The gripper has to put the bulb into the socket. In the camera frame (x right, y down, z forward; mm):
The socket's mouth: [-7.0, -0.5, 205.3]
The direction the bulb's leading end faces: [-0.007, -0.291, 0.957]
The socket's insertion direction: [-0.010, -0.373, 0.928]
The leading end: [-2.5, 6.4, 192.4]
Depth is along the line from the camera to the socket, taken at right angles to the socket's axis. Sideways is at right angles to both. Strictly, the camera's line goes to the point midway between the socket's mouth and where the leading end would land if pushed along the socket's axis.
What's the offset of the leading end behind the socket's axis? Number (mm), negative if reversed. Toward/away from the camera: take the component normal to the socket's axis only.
1.4
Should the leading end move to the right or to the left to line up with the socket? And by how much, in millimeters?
Left, 4.4 mm
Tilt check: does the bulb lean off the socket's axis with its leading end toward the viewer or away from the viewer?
Away
